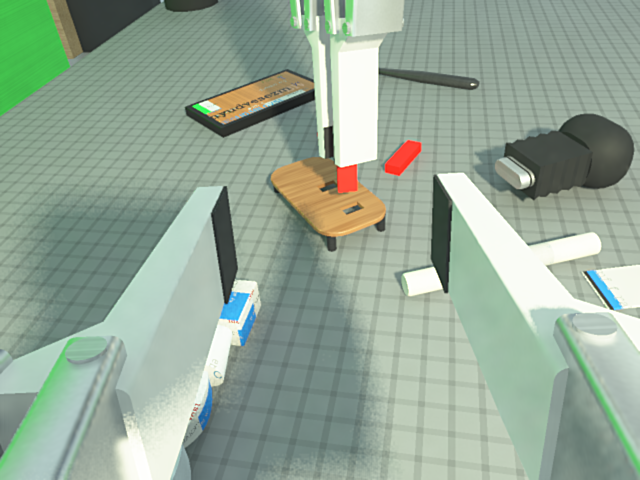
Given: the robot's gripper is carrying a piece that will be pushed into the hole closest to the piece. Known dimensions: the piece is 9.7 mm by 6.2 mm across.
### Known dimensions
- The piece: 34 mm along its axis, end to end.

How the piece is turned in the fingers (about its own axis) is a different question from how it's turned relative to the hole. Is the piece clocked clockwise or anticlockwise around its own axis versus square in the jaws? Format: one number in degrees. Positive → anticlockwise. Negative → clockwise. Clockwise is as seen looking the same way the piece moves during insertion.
-23
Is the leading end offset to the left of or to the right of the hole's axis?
left
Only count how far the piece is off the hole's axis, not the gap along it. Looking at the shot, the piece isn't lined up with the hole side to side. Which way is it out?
Left
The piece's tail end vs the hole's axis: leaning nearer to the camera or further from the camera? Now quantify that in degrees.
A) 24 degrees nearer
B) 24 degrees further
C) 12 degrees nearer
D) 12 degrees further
D
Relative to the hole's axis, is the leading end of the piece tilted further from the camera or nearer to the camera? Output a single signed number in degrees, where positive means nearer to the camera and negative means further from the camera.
12
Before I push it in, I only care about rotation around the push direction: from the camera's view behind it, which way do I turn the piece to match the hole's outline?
Counterclockwise
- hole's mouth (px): (352, 208)
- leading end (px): (347, 189)
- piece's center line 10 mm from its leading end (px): (346, 171)
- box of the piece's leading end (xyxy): [337, 186, 357, 192]
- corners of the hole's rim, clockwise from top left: (339, 208), (357, 201), (364, 208), (346, 214)
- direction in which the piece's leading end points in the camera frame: [0.05, 0.89, 0.44]
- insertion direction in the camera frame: [0.07, 0.78, 0.62]
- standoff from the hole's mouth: 11.5 mm
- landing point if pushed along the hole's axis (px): (348, 207)
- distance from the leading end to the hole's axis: 2.0 mm
